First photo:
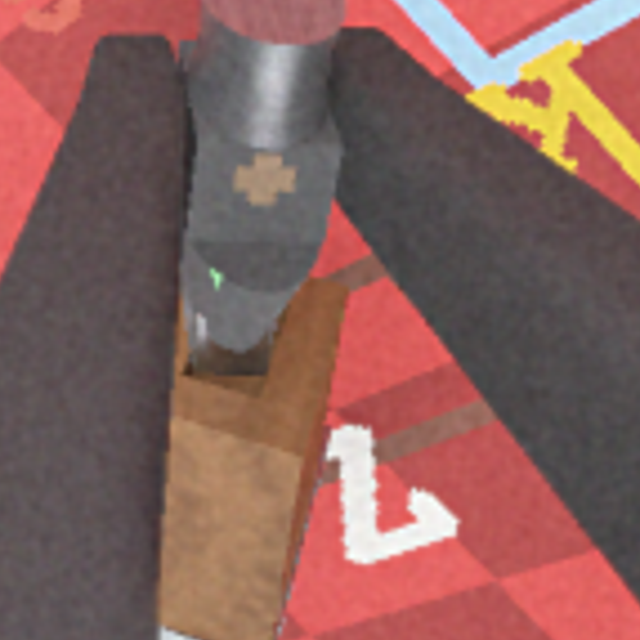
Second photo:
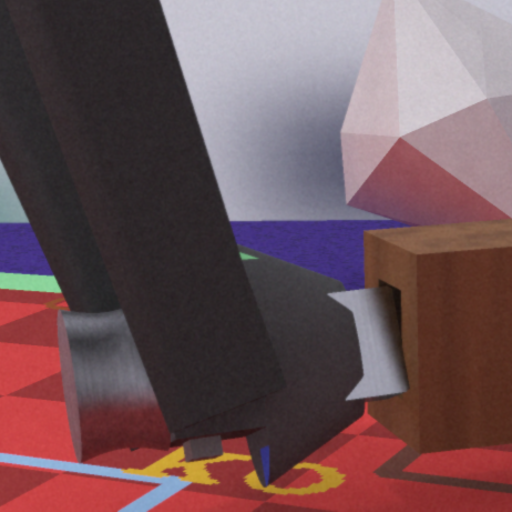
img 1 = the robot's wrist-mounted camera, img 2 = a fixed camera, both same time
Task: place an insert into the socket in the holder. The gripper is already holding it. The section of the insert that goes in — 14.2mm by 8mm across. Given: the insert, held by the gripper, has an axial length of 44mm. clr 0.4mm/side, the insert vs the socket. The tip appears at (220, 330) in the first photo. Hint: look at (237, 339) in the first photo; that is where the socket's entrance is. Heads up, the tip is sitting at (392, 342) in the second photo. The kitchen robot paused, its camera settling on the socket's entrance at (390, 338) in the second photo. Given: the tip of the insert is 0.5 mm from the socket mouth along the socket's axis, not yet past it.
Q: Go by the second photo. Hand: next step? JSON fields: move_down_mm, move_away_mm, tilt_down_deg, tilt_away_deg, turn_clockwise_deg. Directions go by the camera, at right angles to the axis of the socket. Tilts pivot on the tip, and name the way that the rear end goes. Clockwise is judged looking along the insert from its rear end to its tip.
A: {"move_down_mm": -0.6, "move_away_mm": 1.9, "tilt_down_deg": -2, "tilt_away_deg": -1, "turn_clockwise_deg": 22}

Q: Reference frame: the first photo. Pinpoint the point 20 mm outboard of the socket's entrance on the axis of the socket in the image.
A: (255, 201)

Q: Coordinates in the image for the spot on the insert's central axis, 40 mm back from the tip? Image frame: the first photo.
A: (265, 26)

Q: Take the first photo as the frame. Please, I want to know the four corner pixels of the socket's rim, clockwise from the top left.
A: (216, 284), (290, 305), (260, 399), (180, 375)

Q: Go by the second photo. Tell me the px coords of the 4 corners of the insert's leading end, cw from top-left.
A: (375, 298), (391, 288), (410, 388), (392, 395)

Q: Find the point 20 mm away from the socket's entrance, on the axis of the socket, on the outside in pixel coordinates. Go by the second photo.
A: (248, 352)

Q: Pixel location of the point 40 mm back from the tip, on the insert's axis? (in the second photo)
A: (100, 381)

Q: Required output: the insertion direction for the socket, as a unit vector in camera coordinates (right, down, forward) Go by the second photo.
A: [0.97, -0.08, 0.22]

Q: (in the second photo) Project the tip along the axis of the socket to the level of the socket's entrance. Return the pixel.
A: (395, 342)

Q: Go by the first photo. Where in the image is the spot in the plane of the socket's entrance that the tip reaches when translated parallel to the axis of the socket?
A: (220, 333)
